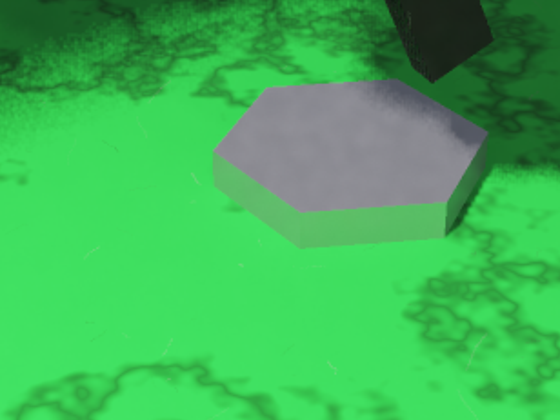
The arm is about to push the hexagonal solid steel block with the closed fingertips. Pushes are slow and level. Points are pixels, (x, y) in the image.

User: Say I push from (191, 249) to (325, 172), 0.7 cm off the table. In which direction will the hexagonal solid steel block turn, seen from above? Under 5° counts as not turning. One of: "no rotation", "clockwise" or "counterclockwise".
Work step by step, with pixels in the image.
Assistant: In the image, it goes mostly right.
The center of mass is at (351, 159).
The push's line passes through the center of mass.
Pushing right, through the center of mass, slides it with almost no turn.
Answer: no rotation
